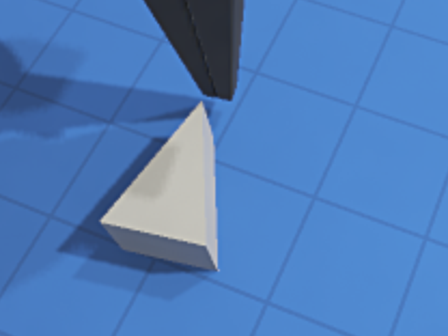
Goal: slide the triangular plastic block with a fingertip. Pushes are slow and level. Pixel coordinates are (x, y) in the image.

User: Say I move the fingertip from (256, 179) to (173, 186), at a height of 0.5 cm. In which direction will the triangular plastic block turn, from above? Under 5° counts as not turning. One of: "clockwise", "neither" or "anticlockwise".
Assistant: anticlockwise
